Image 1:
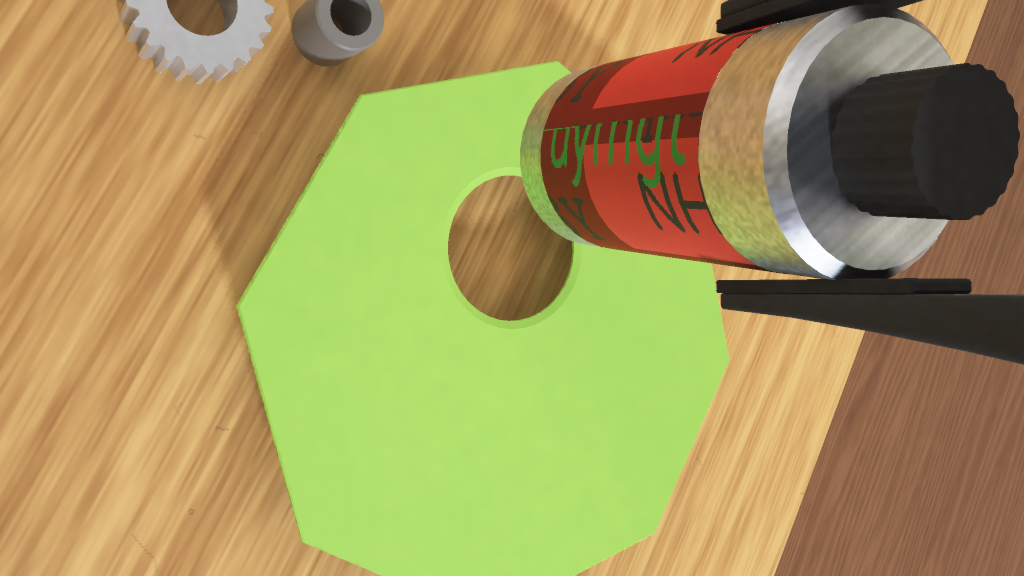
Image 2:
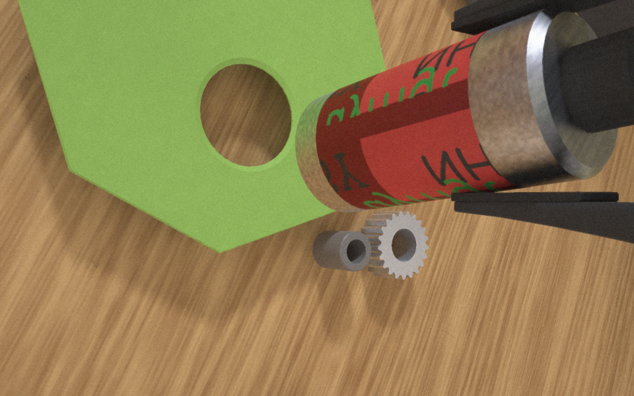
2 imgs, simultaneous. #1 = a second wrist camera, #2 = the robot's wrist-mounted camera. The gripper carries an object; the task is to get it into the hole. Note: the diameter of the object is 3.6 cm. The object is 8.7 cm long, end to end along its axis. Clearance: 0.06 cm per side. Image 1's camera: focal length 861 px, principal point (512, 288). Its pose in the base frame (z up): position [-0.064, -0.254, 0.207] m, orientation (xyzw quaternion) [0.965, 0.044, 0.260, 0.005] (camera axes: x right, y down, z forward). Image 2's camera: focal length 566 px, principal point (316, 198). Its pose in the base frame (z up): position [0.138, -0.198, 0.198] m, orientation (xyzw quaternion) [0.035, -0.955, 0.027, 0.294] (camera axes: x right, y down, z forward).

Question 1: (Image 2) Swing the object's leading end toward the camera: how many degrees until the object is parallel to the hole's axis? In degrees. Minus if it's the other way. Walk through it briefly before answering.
If it were straight, the object would be seen about 37° from end-on
It's seen about 43° from end-on
Its tail end leans 43 - 37 = 6° away from the camera, so its leading end points toward the camera
=> -6
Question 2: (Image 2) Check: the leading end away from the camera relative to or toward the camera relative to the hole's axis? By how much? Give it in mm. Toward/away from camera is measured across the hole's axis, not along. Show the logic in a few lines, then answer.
Image 2: leading end at (338, 153), hole at (249, 114)
Image 1: leading end at (594, 158), hole at (515, 248)
Let g be the gap along the axis, d the offset away from image 2's camera, and s the offset downward in image 2
s ≈ 19.2 mm
In image 2 it looks 21.5 mm out along the axis: 0.49 g + 0.87 d - 0.08 s = 21.5
In image 1 it looks 16.8 mm out along the axis: 0.5 g - 0.84 d - 0.2 s = 16.8
Solving: g = 44.1 mm, d = 1.7 mm
=> Away, 1.7 mm
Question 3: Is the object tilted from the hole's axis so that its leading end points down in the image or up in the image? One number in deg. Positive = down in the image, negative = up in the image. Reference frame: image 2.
3
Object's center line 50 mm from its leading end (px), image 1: (756, 151)
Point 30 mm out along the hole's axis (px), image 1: (582, 247)
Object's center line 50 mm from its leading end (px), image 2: (479, 116)
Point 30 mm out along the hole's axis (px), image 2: (293, 100)
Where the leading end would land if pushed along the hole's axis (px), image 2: (267, 165)
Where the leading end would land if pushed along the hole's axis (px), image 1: (492, 175)
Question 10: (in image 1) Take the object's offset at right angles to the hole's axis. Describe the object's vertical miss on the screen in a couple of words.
Too far up
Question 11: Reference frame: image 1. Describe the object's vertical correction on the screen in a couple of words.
Move it down
